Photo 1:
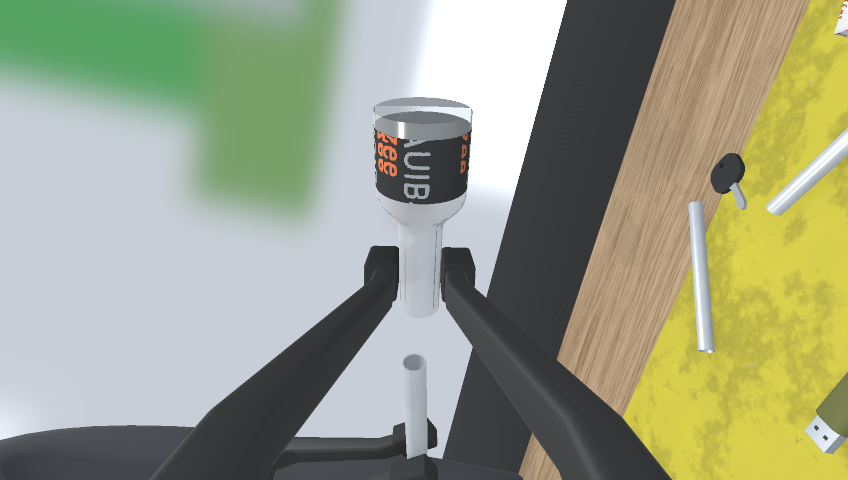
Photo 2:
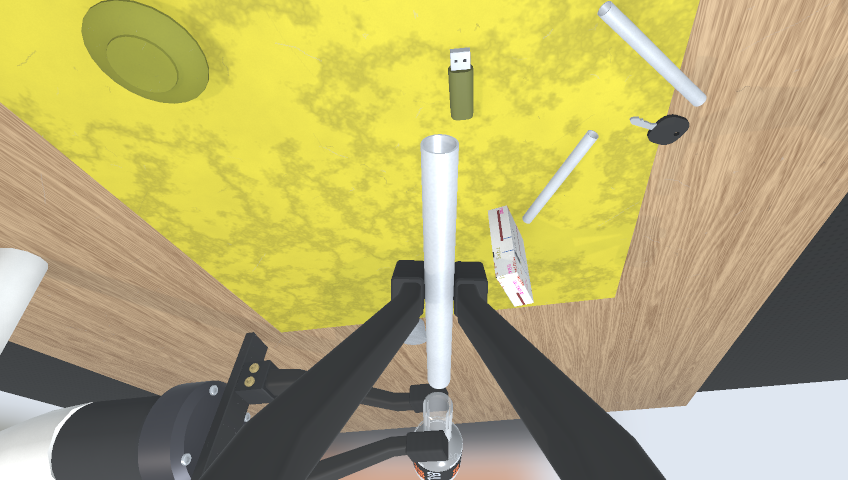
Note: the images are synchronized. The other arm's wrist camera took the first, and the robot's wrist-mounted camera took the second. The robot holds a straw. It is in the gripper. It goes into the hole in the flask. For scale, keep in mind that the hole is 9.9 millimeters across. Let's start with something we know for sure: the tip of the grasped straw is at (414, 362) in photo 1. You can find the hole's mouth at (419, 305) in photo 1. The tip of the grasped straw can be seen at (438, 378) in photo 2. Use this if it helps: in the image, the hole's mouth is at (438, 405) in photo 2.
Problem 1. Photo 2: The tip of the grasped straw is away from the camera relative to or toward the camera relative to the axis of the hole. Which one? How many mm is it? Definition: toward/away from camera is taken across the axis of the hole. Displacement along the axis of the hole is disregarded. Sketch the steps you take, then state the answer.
Photo 2: leading end at (438, 378), hole at (438, 405)
Photo 1: leading end at (414, 362), hole at (419, 305)
Let g be the gap along the axis, d the offset away from photo 2's camera, and s the offset to the right in photo 2
s ≈ 0.1 mm
In photo 2 it looks 10.0 mm out along the axis: 0.42 g + 0.91 d = 10.0
In photo 1 it looks 20.6 mm out along the axis: 0.77 g - 0.64 s = 20.6
Solving: g = 26.8 mm, d = -1.4 mm
Final answer: toward, 1.4 mm

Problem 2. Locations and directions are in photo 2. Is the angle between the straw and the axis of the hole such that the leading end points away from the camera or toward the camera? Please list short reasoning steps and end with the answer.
Leading end at (438, 378)
50 mm back along its center line: (439, 295)
If it were straight, that would be at (440, 300)
The difference has a component of 4.4 px away from the camera
At about 2.53 px/mm, that's 4.4 / 2.53 = 1.7 mm
Its rear end leans asin(1.7 / 50) = 2° that way, so its leading end points toward the camera
Final answer: toward
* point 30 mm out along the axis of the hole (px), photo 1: (417, 368)
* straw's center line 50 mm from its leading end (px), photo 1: (417, 447)
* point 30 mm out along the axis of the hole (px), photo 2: (438, 371)
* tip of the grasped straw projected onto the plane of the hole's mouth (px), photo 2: (438, 408)
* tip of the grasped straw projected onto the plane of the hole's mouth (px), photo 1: (414, 305)

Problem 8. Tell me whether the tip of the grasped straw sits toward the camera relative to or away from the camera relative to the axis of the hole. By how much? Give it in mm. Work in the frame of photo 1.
away, 0.1 mm
